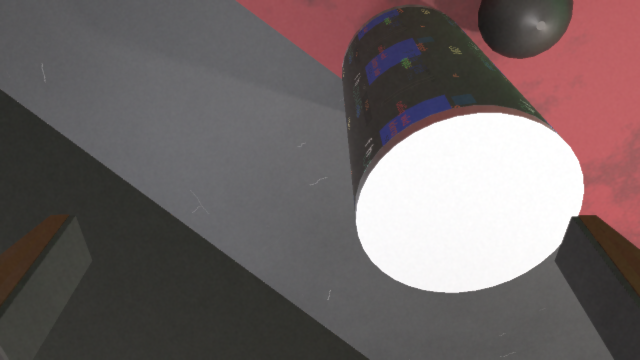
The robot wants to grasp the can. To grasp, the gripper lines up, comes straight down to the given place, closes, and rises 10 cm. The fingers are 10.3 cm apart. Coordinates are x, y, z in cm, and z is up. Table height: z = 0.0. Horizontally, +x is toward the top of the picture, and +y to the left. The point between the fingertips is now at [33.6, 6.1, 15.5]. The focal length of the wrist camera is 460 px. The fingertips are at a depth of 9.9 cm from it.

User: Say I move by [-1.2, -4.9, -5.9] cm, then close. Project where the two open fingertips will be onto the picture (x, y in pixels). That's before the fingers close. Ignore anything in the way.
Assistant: [314, 151] and [621, 150]

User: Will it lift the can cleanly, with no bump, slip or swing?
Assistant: Yes

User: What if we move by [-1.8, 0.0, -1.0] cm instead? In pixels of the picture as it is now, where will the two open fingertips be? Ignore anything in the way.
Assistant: [121, 266] and [524, 266]

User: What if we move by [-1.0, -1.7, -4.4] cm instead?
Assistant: [212, 168] and [546, 168]

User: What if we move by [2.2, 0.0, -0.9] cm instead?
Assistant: [74, 127] and [573, 126]

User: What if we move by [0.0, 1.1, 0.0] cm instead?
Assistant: [36, 238] and [512, 238]

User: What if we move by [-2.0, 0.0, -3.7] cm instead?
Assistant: [155, 208] and [490, 208]

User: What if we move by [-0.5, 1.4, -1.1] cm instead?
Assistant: [53, 222] and [478, 222]
